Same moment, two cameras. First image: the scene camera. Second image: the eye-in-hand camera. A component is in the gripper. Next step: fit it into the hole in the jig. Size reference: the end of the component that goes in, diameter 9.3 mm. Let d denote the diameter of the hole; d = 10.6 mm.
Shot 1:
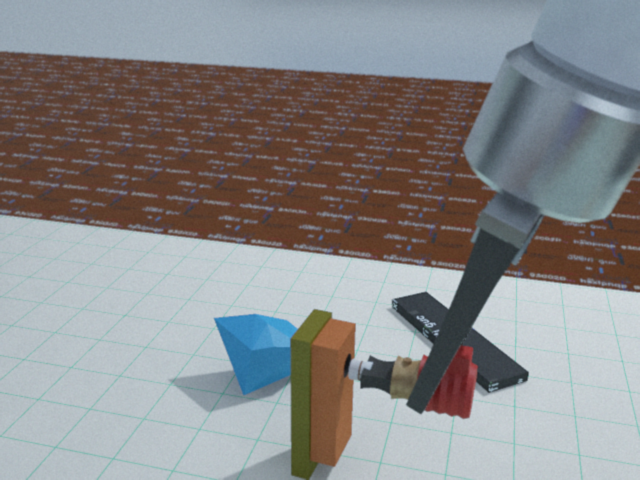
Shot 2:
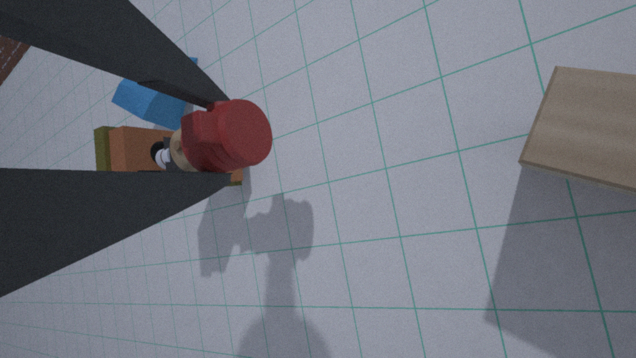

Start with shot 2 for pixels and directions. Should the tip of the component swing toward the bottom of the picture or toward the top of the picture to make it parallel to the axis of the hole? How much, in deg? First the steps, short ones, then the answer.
Tip at (164, 159)
50 mm back along its center line: (239, 134)
If it were straight, that would be at (240, 141)
The difference has a component of 7.2 px toward the top of the picture
At about 2.72 px/mm, that's 7.2 / 2.72 = 2.6 mm
Its back end leans asin(2.6 / 50) = 3° that way, so its tip points toward the bottom of the picture
Answer: 3° up
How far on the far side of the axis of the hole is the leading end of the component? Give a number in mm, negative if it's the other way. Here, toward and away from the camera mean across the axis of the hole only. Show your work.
Shot 2: tip at (164, 159), hole at (162, 153)
Shot 1: tip at (351, 368), hole at (347, 365)
Let g be the gap along the axis, d the offset away from shot 2's camera, and s the offset downward in shot 2
s ≈ 2.9 mm
In shot 2 it looks 0.2 mm out along the axis: 0.53 g + 0.85 d - 0.01 s = 0.2
In shot 1 it looks 2.1 mm out along the axis: 0.97 g + 0.2 d - 0.16 s = 2.1
Solving: g = 3.0 mm, d = -1.6 mm
Answer: -1.6
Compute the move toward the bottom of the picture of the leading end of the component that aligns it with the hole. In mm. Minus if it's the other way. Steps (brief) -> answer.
Tip at (164, 159), hole at (162, 153)
Gap along the axis ≈ 2.9 mm
Pushed straight in, it lands at (161, 160)
Its miss has a component of 6.2 px toward the bottom of the picture
Scale that way ≈ 2.19 px/mm
Offset = 6.2 / 2.19 = 2.8 mm
Answer: -2.8
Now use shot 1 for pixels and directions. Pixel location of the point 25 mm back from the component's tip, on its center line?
(404, 378)
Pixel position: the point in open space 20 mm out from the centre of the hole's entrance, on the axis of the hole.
(388, 374)
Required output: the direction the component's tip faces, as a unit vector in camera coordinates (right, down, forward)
[-0.95, -0.13, 0.27]
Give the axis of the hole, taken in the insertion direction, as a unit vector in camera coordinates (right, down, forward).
[-0.94, -0.15, 0.31]
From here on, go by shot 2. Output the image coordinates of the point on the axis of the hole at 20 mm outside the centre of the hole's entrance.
(188, 146)
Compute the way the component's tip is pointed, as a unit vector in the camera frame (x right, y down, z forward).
[-0.82, 0.15, 0.55]
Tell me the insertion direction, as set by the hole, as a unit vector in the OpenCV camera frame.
[-0.83, 0.10, 0.55]
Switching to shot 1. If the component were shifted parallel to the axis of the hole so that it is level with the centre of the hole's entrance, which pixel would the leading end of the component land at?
(345, 367)
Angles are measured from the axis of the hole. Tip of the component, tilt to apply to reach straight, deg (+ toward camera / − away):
-2°
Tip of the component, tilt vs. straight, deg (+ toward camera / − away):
2°
